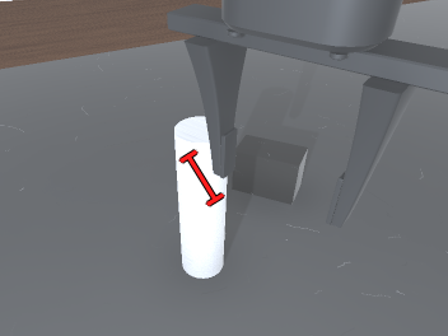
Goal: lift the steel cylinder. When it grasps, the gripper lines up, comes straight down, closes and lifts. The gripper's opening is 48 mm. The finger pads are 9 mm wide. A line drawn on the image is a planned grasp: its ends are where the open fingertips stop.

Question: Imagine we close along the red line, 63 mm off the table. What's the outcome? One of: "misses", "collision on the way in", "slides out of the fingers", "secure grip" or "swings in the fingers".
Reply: collision on the way in
